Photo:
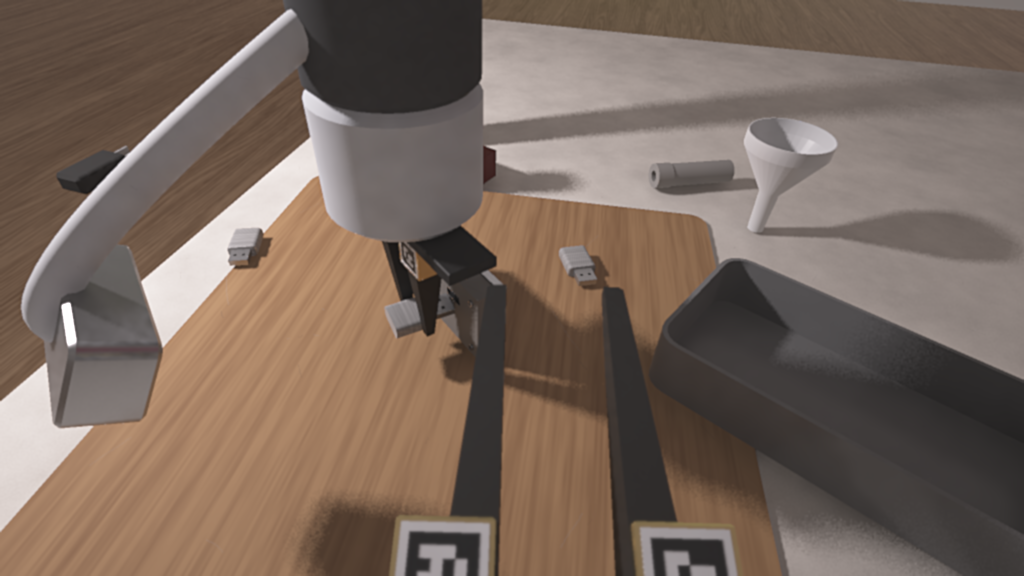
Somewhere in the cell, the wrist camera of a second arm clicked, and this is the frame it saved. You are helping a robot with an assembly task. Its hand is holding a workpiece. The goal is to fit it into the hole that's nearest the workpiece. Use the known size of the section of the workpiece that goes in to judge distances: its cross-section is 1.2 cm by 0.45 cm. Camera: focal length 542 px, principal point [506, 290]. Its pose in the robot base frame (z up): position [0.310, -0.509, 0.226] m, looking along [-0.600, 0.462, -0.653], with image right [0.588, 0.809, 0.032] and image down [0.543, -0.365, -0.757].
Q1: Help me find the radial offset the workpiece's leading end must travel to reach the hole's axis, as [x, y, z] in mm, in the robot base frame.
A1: [0.1, 0.0, 4.5]
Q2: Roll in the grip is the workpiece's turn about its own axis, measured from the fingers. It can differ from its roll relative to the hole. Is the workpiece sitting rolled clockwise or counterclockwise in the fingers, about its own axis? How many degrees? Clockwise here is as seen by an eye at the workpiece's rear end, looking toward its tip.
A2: clockwise, 11.4°
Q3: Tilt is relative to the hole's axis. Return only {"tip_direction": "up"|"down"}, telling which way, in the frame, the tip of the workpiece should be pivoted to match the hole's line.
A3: {"tip_direction": "up"}
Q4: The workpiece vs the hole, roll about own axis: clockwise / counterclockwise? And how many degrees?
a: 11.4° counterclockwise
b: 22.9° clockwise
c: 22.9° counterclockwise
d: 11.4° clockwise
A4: d
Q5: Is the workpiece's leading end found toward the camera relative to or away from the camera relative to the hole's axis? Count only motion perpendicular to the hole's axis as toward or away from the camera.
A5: away
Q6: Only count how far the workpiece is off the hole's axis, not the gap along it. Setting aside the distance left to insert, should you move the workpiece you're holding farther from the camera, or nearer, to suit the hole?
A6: Nearer
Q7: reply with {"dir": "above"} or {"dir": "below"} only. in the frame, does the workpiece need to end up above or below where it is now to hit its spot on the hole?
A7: {"dir": "above"}
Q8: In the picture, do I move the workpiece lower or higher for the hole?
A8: Move it higher in the picture.
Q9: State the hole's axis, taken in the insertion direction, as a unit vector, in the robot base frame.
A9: [0.00, 1.00, 0.00]
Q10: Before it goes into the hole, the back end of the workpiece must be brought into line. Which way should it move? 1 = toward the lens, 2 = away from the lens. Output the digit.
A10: 1
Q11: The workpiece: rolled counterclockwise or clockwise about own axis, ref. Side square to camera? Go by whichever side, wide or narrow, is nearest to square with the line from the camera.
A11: counterclockwise
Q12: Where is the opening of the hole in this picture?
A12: [453, 295]
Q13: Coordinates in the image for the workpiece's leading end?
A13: [450, 303]
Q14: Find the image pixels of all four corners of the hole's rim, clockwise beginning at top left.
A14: [447, 286], [459, 298], [459, 305], [447, 292]
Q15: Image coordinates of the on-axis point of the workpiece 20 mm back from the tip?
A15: [416, 314]
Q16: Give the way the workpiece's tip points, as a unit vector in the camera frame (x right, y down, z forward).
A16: [0.88, -0.29, 0.37]
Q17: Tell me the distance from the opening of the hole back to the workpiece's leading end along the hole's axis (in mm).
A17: 2 mm
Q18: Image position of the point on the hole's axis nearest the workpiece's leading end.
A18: [450, 297]
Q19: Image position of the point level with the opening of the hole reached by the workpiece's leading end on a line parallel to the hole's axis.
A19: [453, 301]
